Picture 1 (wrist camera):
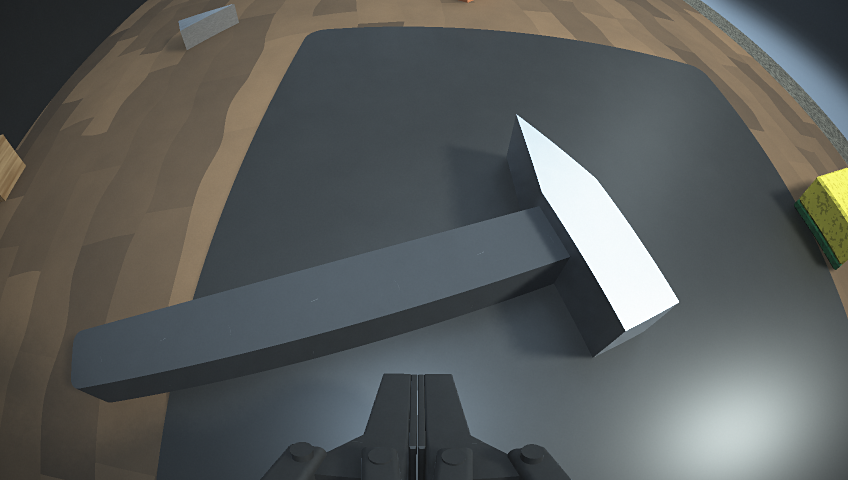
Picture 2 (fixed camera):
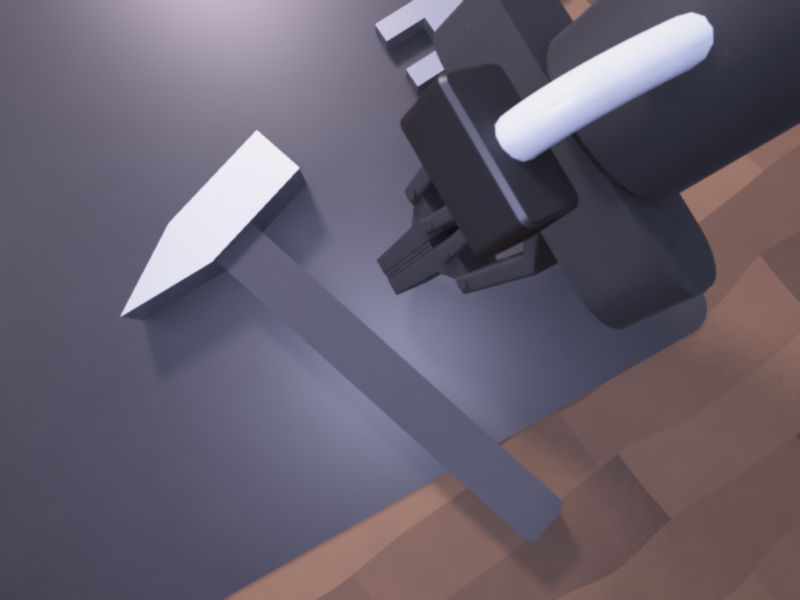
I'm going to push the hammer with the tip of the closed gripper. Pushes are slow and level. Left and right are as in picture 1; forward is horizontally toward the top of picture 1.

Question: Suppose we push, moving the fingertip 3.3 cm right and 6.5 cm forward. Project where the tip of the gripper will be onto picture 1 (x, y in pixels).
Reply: (508, 225)

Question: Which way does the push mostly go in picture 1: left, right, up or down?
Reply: up

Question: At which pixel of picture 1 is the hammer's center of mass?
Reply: (556, 246)

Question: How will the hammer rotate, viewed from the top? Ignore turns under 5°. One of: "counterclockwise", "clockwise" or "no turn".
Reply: clockwise

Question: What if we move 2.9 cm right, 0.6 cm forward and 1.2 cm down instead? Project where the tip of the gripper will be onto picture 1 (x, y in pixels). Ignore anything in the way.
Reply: (507, 393)

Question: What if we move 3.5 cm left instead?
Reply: (299, 403)

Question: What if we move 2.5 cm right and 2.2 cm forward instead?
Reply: (498, 336)
